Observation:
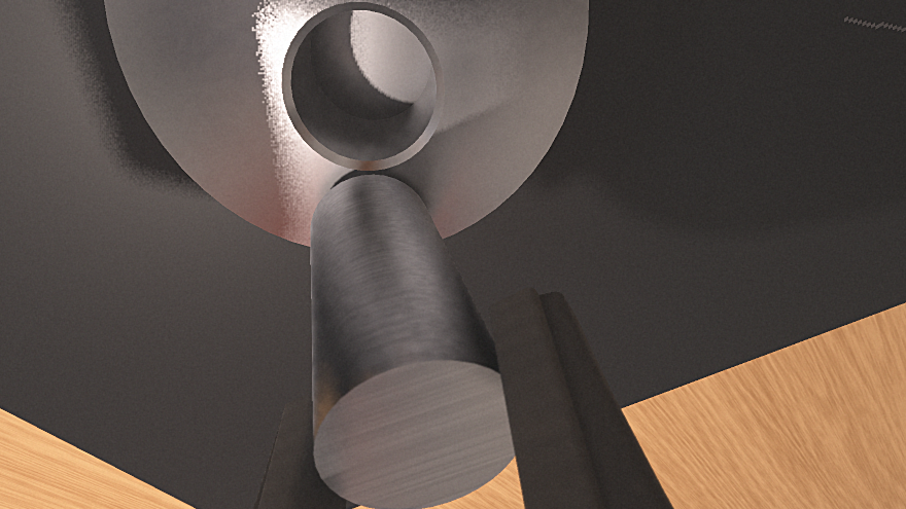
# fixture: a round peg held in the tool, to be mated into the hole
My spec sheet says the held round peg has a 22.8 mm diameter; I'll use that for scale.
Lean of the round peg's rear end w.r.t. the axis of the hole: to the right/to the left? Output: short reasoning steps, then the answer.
Tip at (371, 232)
50 mm back along its center line: (422, 435)
If it were straight, that would be at (346, 470)
The difference has a component of 66.9 px to the right
At about 9.09 px/mm, that's 66.9 / 9.09 = 7.4 mm
Its rear end leans asin(7.4 / 50) = 9° that way, so its tip points to the left
Answer: Right

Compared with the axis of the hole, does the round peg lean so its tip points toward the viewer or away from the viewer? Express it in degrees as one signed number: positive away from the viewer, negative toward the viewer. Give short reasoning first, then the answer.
Tip at (371, 232)
50 mm back along its center line: (422, 435)
If it were straight, that would be at (346, 470)
The difference has a component of 35.0 px toward the viewer
At about 5.33 px/mm, that's 35.0 / 5.33 = 6.6 mm
Its rear end leans asin(6.6 / 50) = 8° that way, so its tip points away from the viewer
Answer: 8

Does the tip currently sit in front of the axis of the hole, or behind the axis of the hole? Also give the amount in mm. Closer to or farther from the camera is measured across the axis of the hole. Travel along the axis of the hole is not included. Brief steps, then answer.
Tip at (371, 232), hole at (363, 95)
Gap along the axis ≈ 3.4 mm
Pushed straight in, it lands at (372, 223)
Its miss has a component of 124.2 px away from the viewer
Scale that way ≈ 5.2 px/mm
Offset = 124.2 / 5.2 = 23.9 mm
Answer: 23.9 mm behind
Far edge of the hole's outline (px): (355, 162)
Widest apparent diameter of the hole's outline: 154 px
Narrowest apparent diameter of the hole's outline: 144 px
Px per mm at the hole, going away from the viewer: 6.2
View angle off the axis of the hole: 18 deg
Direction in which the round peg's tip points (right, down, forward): [-0.18, -0.54, 0.82]
